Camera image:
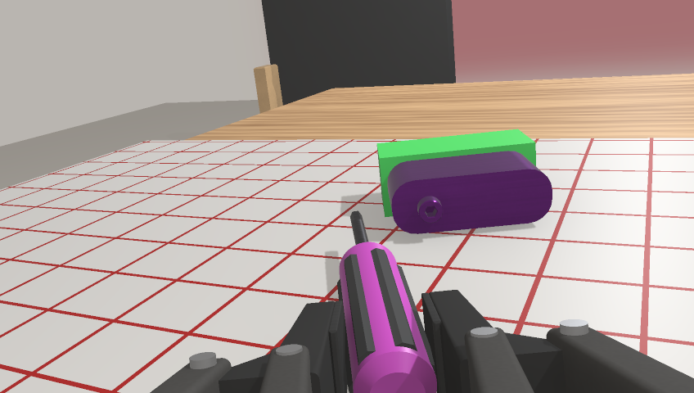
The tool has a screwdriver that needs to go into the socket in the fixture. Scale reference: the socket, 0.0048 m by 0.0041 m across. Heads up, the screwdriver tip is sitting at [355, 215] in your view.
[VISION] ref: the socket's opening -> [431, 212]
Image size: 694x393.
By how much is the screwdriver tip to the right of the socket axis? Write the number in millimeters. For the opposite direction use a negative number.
-28.6
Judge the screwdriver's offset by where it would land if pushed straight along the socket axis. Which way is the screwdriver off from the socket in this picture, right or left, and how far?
Left, 28.6 mm
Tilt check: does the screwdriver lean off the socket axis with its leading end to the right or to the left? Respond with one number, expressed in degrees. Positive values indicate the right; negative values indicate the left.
-4
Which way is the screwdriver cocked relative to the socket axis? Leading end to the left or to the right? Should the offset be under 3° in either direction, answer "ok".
Left
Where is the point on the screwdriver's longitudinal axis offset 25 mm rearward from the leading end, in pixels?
[361, 239]
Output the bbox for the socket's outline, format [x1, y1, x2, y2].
[425, 206, 436, 217]
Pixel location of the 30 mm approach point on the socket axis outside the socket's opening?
[441, 240]
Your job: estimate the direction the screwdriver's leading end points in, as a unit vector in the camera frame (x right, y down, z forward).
[-0.06, -0.29, 0.96]
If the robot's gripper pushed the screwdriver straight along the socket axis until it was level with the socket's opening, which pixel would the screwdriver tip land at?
[355, 214]
